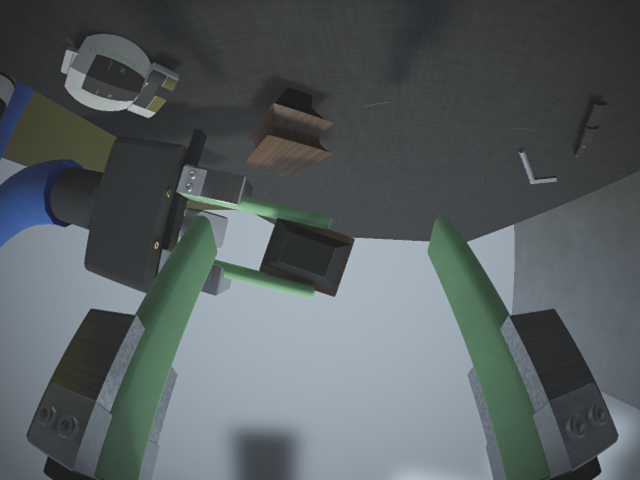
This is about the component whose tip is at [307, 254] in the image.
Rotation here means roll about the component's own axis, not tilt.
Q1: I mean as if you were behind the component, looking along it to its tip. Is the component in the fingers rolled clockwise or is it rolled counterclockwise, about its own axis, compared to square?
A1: Counterclockwise

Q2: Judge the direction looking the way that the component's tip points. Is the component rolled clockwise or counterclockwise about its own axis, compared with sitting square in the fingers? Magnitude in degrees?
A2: Counterclockwise, 5.9°
